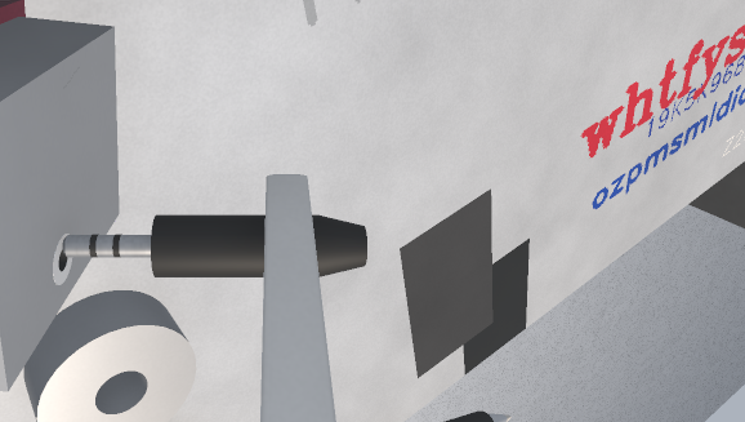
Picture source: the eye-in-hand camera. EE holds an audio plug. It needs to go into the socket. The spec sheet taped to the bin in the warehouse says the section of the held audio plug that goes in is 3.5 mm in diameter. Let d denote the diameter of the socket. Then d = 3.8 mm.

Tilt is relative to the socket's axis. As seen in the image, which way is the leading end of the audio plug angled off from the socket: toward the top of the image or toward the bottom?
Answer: bottom
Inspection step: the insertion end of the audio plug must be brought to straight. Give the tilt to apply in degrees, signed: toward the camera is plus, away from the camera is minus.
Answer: -2°
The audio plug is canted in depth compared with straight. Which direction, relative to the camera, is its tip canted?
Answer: Toward the camera
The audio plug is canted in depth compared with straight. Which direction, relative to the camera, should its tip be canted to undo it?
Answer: Away from the camera
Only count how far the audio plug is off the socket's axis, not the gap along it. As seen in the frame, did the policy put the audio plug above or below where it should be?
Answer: Above
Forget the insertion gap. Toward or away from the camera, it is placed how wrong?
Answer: Too much toward the camera
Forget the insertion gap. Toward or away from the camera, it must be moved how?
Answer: Away from the camera
